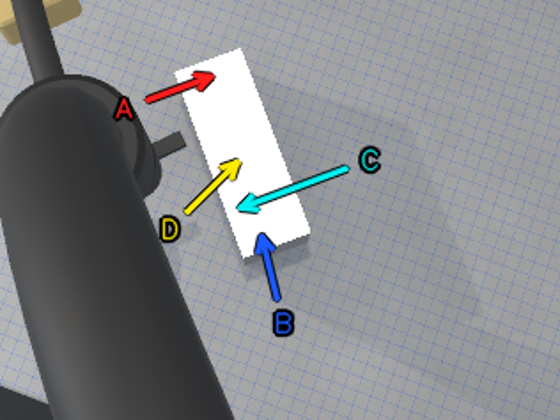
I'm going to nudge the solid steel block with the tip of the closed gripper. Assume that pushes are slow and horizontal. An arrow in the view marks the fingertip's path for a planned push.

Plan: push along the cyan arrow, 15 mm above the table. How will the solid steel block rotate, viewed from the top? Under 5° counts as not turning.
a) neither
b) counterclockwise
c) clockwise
c
